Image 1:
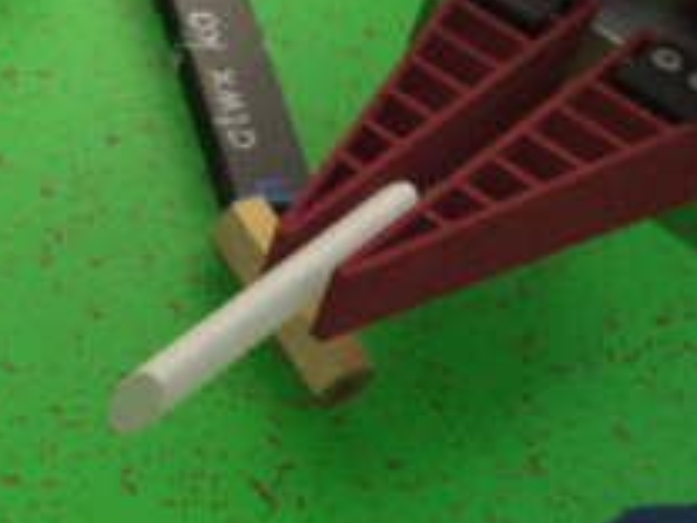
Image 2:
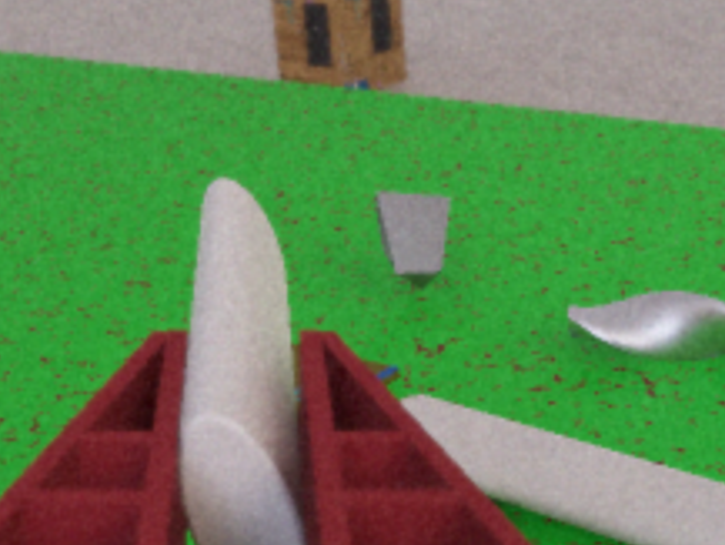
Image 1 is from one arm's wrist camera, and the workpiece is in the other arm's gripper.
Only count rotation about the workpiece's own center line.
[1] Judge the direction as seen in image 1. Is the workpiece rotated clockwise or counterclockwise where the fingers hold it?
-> clockwise
